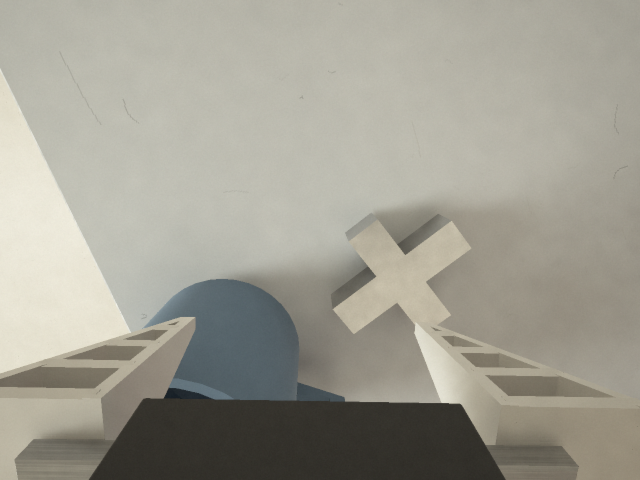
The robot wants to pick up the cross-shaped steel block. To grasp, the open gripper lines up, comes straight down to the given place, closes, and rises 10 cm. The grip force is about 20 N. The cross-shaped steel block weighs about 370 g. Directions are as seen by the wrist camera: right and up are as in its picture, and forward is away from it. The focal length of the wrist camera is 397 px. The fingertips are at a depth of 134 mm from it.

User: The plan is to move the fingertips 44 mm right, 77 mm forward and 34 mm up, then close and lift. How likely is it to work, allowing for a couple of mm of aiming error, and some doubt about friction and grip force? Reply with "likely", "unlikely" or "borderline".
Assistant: borderline
